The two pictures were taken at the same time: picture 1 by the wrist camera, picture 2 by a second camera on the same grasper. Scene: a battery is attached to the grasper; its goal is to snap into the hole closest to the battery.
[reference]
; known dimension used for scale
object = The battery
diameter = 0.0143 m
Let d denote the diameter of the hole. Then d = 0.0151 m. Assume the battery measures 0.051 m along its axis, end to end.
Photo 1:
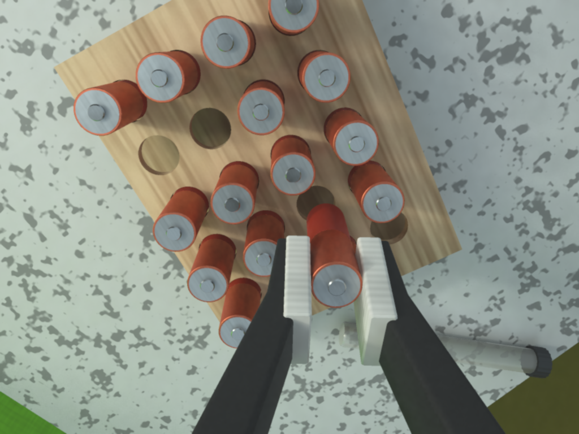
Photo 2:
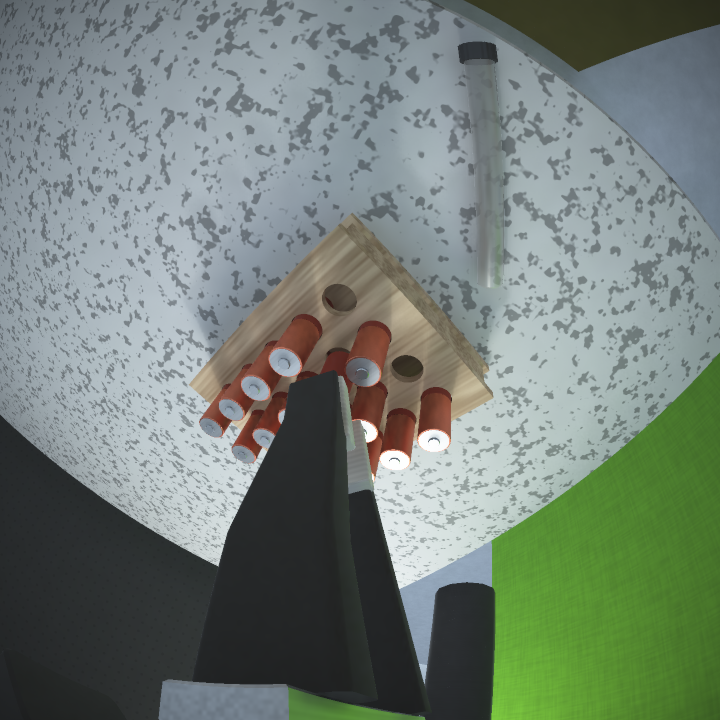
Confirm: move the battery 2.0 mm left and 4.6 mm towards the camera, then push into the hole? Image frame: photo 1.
Yes. It's already straight, so go ahead.
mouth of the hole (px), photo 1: (315, 204)
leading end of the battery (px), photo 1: (325, 221)
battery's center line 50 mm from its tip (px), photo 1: (336, 285)
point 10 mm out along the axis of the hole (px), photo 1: (318, 213)
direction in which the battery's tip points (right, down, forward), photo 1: [0.01, -0.34, 0.94]
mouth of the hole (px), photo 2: (340, 361)
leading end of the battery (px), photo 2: (341, 364)
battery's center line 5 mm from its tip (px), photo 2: (339, 371)
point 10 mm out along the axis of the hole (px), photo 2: (335, 373)
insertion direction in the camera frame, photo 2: [0.20, -0.55, 0.81]
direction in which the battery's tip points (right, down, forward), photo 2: [0.19, -0.58, 0.79]
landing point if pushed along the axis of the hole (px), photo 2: (346, 354)
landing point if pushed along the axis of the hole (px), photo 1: (323, 213)
